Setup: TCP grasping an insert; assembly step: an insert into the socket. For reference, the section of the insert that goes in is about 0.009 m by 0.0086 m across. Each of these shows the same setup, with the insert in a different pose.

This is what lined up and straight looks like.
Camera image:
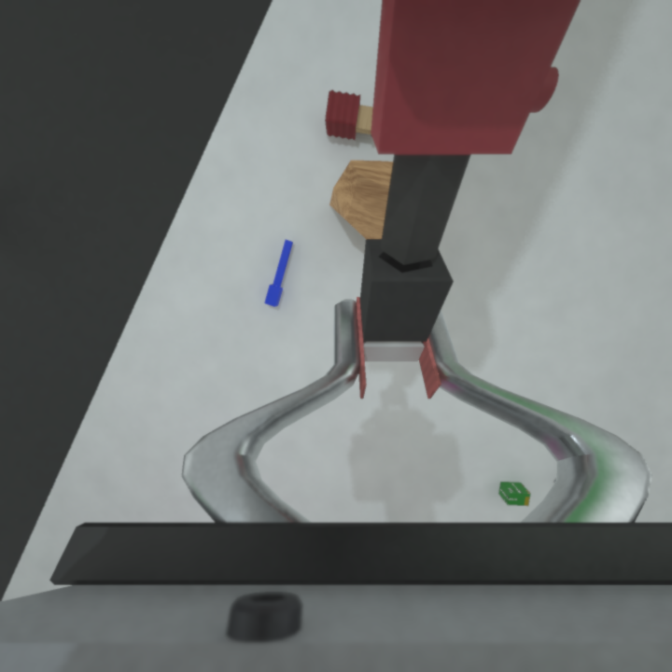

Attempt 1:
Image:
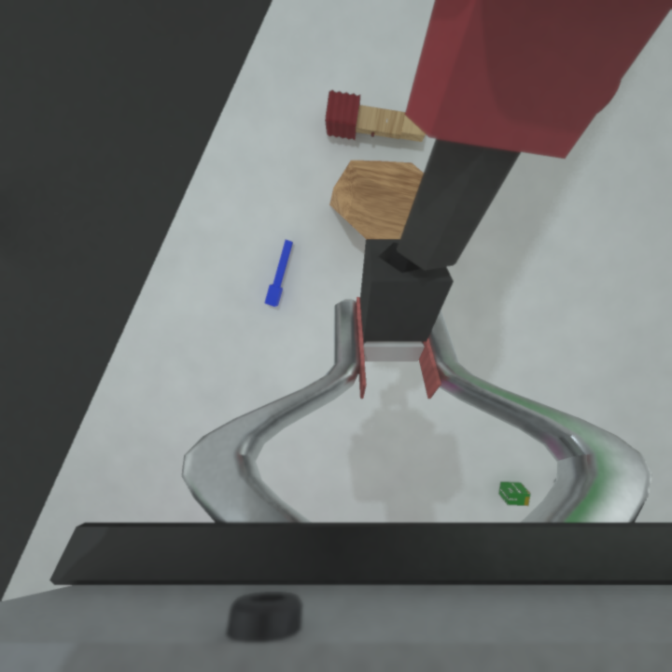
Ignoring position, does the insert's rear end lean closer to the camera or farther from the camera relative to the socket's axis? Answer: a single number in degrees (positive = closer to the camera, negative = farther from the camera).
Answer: -3
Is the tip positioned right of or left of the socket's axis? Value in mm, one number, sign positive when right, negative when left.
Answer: 2.8
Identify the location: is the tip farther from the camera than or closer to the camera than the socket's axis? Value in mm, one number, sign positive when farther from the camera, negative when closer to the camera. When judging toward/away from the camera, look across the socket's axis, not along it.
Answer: -3.0
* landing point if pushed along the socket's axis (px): (420, 269)
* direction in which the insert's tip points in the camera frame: [-0.13, 0.63, 0.76]
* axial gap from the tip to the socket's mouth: 2.9 mm

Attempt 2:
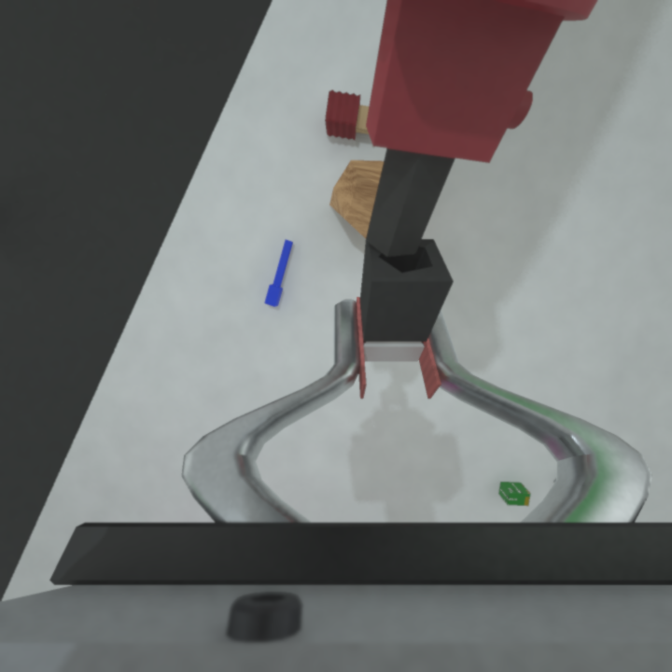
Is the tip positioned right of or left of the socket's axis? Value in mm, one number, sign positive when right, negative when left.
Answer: -3.0
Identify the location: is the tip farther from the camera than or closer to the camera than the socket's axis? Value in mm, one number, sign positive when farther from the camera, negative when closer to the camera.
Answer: 2.4
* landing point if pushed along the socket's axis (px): (390, 246)
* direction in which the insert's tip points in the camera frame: [-0.12, 0.62, 0.77]
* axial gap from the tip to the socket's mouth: 0.6 mm

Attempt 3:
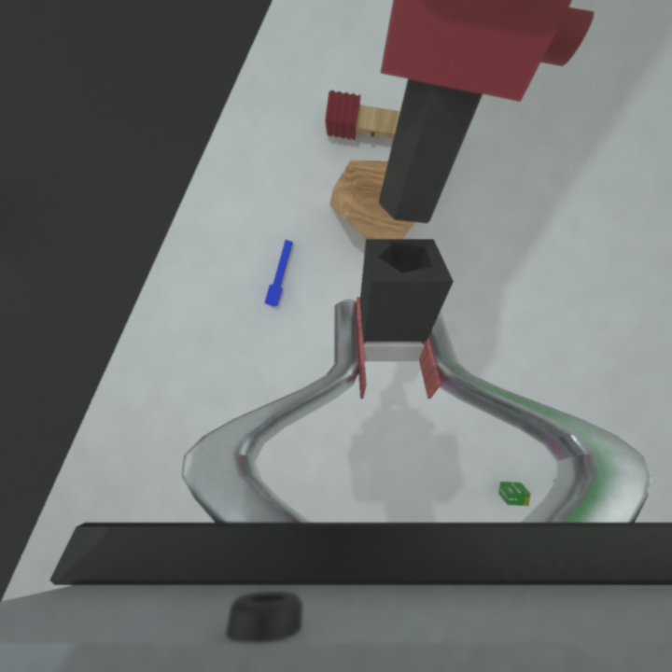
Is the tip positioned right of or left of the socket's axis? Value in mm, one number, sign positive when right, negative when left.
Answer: -1.7
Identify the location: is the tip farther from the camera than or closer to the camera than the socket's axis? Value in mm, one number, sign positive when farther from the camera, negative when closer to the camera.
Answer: 3.0
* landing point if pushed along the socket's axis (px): (398, 246)
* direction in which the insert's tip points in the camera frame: [-0.12, 0.63, 0.77]
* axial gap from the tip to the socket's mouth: 6.3 mm

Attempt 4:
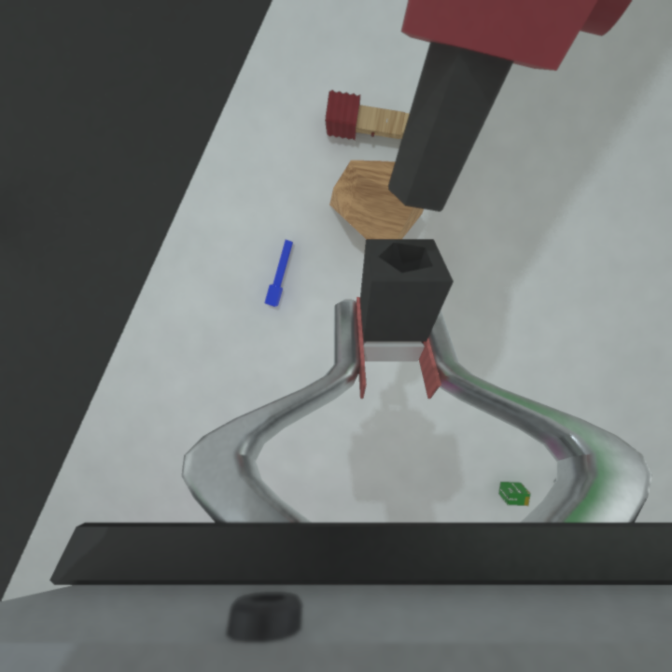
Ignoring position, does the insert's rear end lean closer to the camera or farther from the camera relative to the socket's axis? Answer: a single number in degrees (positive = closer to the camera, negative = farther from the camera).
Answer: -3
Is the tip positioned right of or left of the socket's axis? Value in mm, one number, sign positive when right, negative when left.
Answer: -0.5
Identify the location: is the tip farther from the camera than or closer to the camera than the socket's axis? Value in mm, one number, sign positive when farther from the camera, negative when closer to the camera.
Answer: 1.8
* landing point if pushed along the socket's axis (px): (404, 250)
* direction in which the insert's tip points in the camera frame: [-0.16, 0.63, 0.76]
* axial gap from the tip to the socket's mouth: 8.8 mm

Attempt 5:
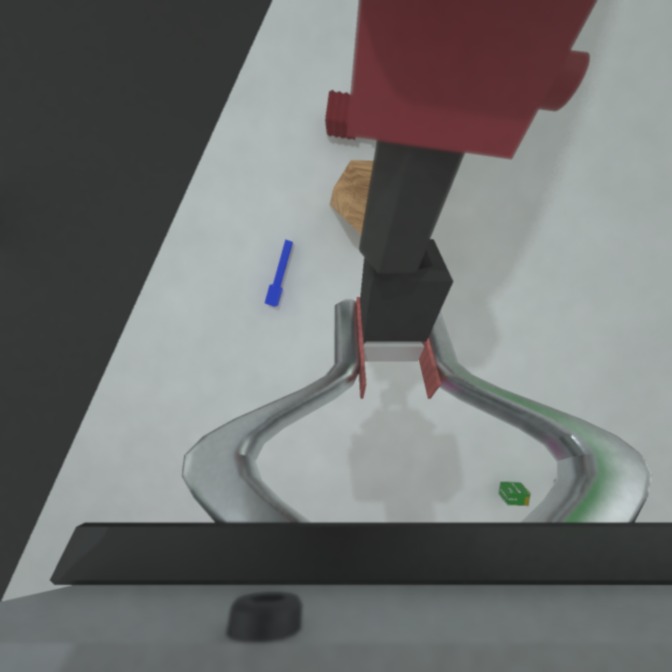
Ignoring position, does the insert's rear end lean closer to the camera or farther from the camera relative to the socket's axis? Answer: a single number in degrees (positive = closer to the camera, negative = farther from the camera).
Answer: 1
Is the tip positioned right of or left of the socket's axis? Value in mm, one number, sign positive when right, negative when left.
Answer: -2.5
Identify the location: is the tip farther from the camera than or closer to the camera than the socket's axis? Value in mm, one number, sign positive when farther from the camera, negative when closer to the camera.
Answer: -6.5
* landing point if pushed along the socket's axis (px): (386, 276)
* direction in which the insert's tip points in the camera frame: [-0.07, 0.61, 0.79]
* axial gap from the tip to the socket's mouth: 3.5 mm

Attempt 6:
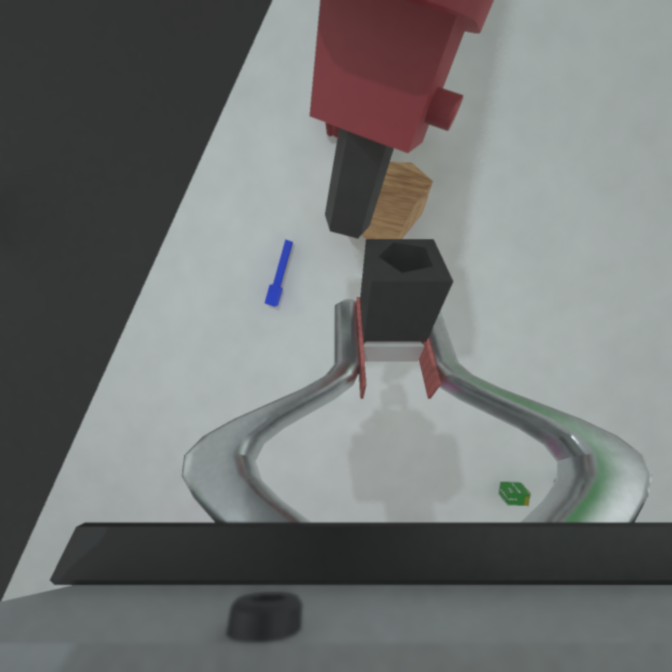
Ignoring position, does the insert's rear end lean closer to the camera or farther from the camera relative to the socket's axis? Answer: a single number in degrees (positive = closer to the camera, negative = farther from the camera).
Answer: -2
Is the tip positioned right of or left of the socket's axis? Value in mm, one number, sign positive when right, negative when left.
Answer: -11.5
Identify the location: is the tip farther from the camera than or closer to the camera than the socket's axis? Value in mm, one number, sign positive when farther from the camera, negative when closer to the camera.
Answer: 6.9
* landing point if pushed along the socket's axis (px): (345, 231)
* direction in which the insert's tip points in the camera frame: [-0.20, 0.62, 0.76]
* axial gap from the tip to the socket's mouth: 1.0 mm

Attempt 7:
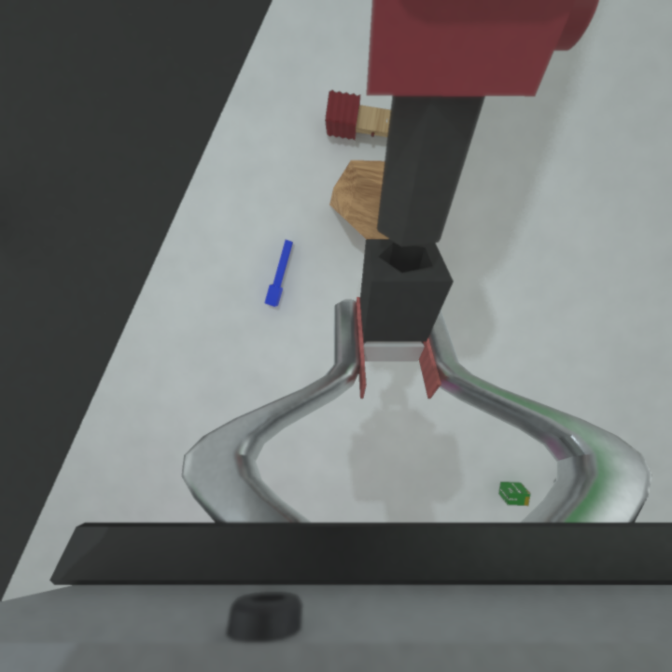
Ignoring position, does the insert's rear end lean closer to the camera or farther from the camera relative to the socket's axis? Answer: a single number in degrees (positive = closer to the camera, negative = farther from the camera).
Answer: -3
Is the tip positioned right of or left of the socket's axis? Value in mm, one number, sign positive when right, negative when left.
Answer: -0.4
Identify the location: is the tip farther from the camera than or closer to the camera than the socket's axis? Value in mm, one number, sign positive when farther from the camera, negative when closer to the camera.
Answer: -3.6
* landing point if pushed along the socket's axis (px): (400, 267)
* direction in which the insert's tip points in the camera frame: [0.00, 0.68, 0.73]
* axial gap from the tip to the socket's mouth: 6.1 mm
